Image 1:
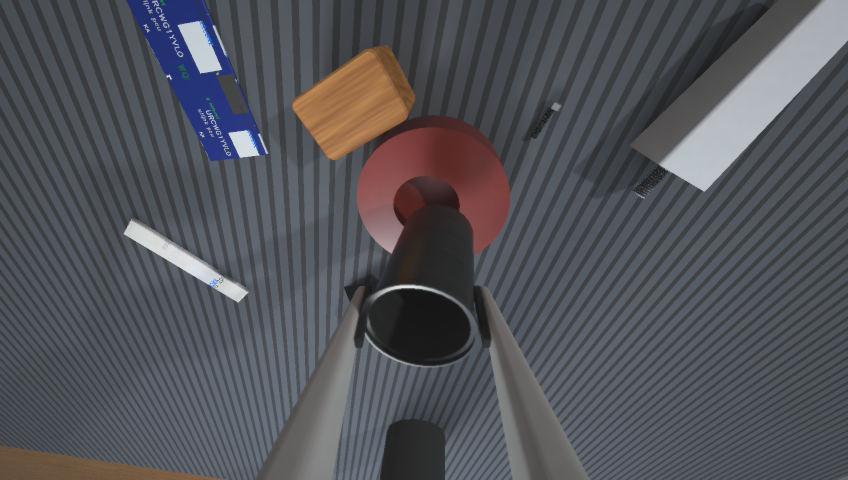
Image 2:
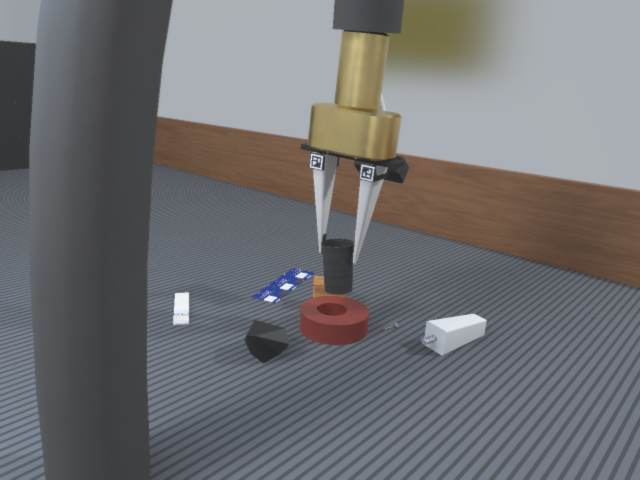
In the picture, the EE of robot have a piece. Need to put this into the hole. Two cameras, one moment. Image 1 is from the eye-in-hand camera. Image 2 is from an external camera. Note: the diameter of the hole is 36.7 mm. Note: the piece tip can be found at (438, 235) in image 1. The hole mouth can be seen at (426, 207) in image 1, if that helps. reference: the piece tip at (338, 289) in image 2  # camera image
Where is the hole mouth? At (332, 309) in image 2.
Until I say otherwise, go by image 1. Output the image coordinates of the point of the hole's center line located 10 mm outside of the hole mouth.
(425, 216)

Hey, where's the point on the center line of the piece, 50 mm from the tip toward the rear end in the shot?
(421, 313)

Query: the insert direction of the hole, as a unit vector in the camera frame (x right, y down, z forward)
[0.06, -0.56, 0.83]

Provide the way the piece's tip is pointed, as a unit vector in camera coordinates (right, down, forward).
[0.15, -0.55, 0.82]

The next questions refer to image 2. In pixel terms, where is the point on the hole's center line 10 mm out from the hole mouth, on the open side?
(332, 301)

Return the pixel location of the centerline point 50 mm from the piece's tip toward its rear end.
(337, 248)

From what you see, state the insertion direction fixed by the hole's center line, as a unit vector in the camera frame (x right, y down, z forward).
[-0.05, 0.95, 0.30]

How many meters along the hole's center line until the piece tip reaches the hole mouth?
0.0276 m

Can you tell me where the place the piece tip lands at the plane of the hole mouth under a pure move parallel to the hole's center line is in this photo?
(337, 310)

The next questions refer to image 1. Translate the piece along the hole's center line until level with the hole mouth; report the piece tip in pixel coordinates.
(439, 208)

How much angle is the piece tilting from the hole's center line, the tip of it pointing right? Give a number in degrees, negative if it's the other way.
5

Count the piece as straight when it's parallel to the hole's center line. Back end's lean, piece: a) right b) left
b
